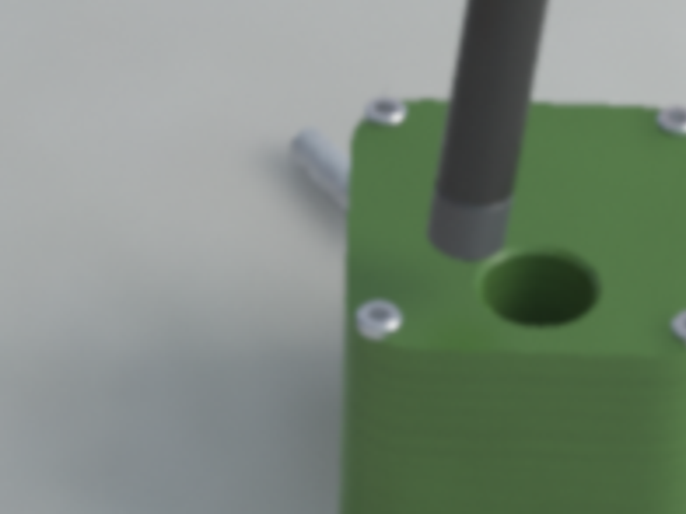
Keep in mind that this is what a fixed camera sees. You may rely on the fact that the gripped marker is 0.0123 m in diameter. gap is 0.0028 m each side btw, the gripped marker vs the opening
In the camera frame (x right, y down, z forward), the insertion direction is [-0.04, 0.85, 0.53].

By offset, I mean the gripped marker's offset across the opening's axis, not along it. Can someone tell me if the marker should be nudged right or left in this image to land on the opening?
It should be nudged right.
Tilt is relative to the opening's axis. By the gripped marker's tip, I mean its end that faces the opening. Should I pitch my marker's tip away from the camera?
Yes.
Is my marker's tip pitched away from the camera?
No.
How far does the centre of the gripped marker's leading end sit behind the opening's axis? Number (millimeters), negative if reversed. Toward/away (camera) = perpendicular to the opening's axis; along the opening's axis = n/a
-3.3
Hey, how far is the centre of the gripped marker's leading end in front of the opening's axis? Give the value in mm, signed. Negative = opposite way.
+3.3
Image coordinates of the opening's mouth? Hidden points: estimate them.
(538, 285)
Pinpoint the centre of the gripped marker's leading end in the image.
(464, 241)
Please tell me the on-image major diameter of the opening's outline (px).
115 px
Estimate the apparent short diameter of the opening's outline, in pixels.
74 px
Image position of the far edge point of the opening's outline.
(539, 248)
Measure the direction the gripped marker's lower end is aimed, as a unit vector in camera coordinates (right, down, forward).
[-0.14, 0.87, 0.47]
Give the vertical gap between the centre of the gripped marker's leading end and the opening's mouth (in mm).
10.7 mm
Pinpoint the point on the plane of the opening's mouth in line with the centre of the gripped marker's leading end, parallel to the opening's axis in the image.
(461, 295)
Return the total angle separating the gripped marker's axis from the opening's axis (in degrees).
7°
